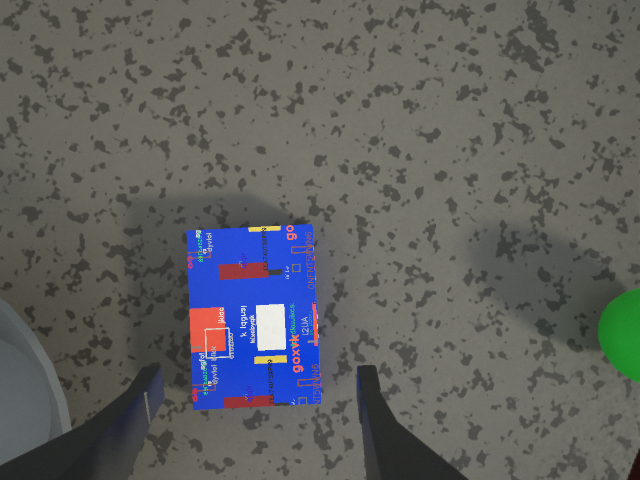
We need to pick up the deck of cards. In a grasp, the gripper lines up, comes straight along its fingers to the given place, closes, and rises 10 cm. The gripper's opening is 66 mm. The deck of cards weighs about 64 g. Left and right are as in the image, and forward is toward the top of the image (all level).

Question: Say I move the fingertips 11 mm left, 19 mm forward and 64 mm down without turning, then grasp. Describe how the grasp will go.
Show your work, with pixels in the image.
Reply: Open fingertips: (189, 307) and (325, 306)
Their height above the table: 6 mm
Way in: clear.
The fingers overlap it by 13 mm from their tips.
Width at the pads: 58 mm
Once gripped, the pads press on it head-on.
Weight: about 64 g
Center of mass: (255, 314)
The pads can hold that.
Answer: It's held firmly, and lifts cleanly.

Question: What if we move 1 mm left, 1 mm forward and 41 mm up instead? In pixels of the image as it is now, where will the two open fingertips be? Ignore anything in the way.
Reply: (101, 420) and (363, 419)

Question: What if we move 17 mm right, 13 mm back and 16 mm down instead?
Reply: (222, 405) and (398, 404)

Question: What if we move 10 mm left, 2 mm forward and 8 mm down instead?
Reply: (143, 371) and (327, 370)

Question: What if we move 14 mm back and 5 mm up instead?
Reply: (156, 429) and (357, 428)

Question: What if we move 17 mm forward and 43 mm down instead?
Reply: (199, 315) and (349, 314)

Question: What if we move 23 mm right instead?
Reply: (230, 382) and (424, 381)

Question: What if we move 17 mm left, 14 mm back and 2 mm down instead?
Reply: (115, 421) and (306, 420)
